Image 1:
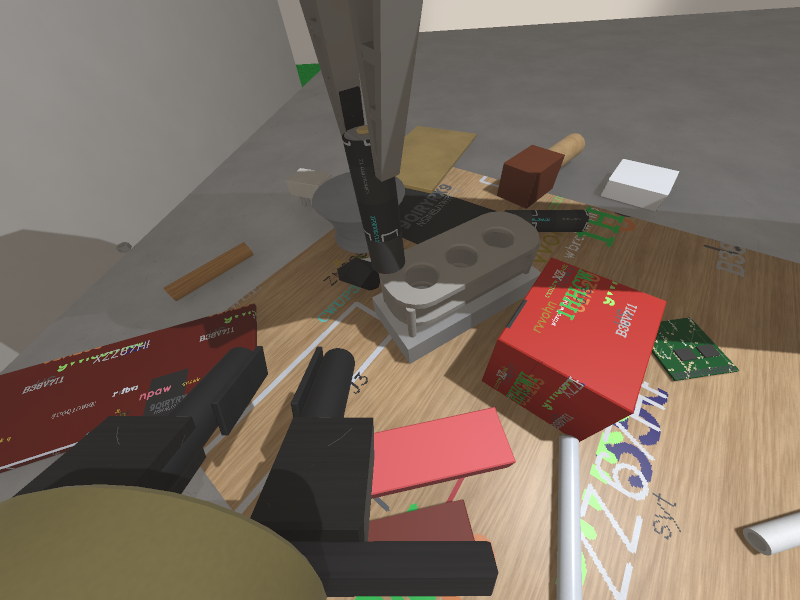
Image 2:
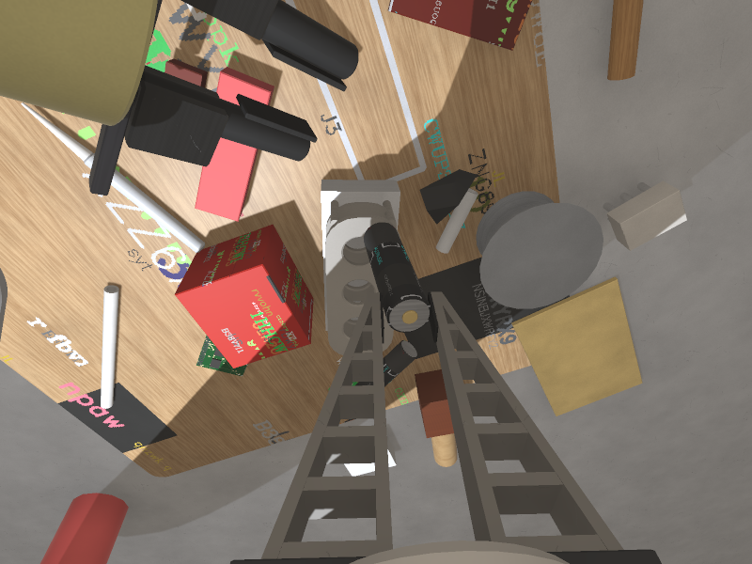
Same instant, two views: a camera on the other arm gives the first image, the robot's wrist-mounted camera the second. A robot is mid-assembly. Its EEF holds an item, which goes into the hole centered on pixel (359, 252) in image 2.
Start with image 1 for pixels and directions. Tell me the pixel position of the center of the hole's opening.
(421, 275)
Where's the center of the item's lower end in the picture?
(388, 263)
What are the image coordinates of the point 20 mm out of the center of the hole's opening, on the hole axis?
(421, 248)
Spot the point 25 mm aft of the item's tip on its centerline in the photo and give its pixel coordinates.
(381, 223)
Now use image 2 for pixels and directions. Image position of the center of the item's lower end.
(380, 237)
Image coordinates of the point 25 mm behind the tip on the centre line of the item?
(389, 262)
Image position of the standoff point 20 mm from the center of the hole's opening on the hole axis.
(361, 272)
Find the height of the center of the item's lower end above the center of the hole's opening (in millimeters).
9
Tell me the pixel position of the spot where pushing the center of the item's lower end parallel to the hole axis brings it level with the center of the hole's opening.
(378, 229)
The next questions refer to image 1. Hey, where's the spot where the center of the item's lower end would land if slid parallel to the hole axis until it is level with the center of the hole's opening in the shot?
(390, 274)
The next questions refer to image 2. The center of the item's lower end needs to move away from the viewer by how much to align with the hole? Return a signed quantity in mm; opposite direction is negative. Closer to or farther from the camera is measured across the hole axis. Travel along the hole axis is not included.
+13
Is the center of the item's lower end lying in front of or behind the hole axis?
in front
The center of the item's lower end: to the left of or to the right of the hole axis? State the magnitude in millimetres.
12 mm right
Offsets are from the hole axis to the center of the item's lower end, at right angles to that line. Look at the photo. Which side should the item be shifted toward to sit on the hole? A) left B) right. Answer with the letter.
A
